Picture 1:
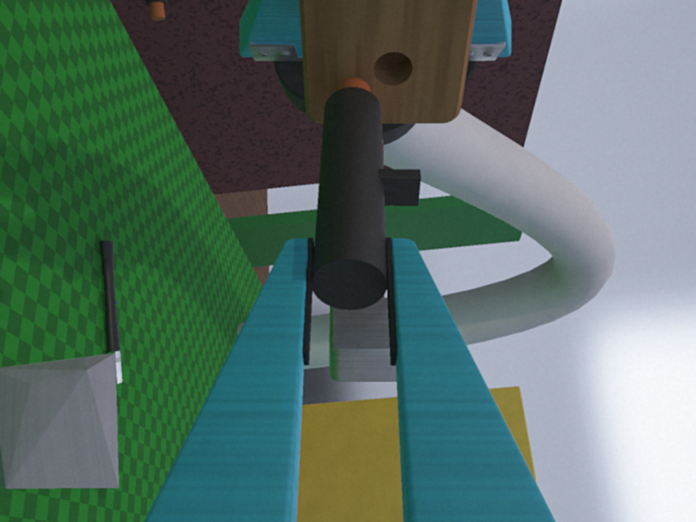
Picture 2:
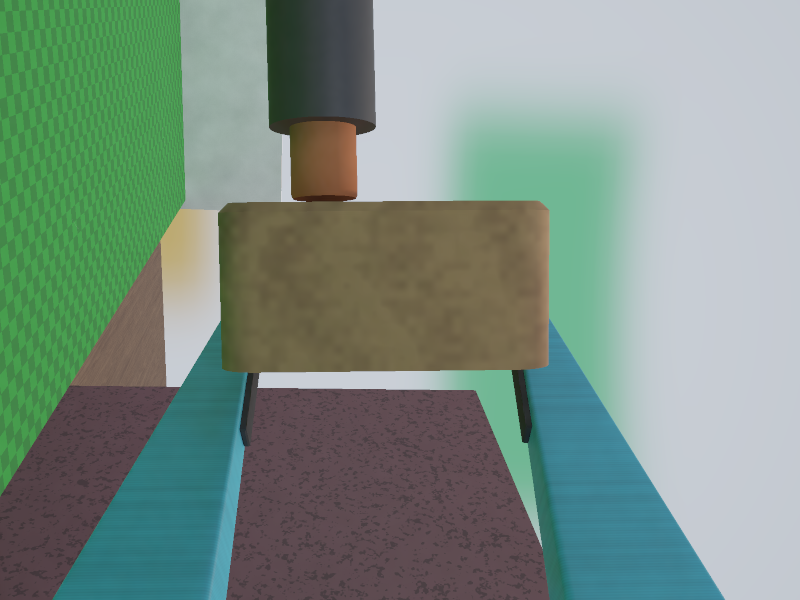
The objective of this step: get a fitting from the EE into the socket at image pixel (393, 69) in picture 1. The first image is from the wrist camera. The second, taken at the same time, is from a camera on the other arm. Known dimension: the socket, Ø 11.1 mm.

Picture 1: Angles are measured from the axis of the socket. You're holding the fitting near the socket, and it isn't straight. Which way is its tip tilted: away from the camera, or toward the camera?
away

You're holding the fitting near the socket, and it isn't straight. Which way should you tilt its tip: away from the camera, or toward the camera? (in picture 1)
toward

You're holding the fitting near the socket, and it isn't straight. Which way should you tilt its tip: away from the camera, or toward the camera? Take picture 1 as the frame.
toward

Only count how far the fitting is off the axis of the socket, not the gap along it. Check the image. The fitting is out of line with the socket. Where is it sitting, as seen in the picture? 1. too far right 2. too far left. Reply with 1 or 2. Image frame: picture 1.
2

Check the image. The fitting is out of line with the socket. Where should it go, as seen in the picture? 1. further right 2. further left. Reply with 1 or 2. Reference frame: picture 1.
1

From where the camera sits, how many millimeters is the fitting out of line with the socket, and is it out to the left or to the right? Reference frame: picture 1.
12 mm, to the left

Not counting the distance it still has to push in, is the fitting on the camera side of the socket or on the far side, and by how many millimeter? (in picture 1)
On the far side, 6 mm.
